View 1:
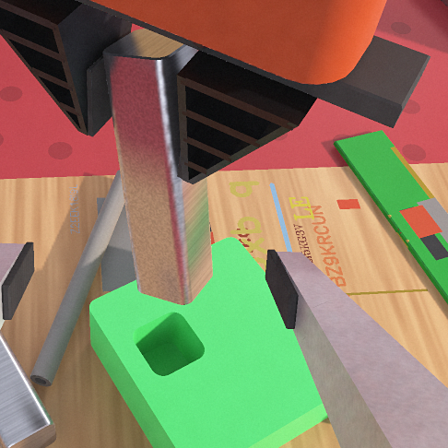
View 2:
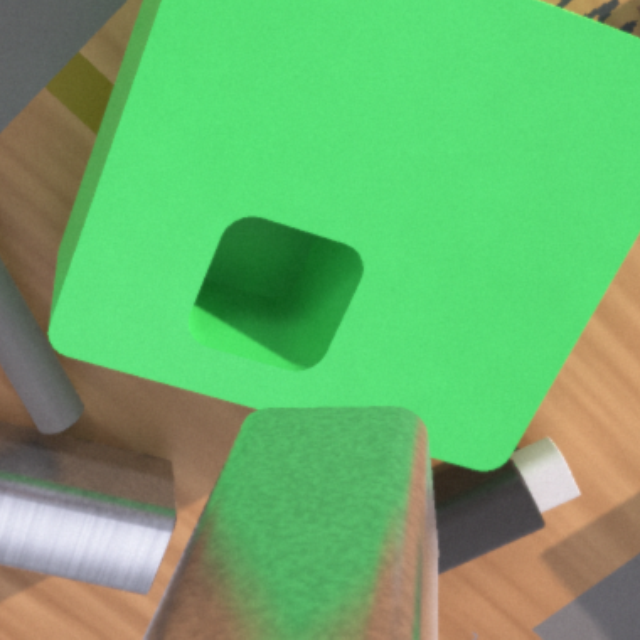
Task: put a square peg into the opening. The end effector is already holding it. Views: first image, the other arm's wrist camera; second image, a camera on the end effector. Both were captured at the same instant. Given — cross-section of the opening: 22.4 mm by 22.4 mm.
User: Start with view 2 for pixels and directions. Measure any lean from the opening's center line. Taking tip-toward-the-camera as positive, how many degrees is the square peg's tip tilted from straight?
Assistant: -14.6 degrees
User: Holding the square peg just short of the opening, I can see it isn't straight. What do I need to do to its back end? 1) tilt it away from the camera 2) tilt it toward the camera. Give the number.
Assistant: 1
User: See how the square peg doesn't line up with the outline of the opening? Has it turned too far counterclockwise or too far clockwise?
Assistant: counterclockwise
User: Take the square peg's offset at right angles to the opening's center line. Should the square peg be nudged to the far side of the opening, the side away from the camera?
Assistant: No
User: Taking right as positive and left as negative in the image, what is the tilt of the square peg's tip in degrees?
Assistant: 14.7°
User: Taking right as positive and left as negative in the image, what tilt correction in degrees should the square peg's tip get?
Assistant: -14.7°
